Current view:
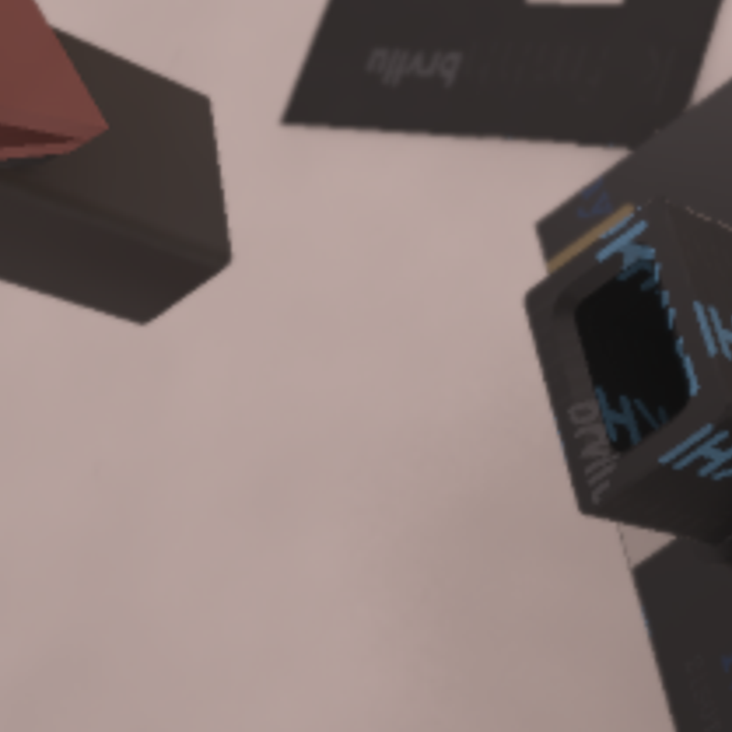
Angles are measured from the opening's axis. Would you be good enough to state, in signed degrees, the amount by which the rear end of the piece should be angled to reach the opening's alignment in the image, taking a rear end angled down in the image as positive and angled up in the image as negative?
+2°
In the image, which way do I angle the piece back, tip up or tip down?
Tip up
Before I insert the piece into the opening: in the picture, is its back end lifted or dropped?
Lifted
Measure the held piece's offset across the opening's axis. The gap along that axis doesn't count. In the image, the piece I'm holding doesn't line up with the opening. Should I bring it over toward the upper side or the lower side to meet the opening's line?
upper
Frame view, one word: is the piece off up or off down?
down
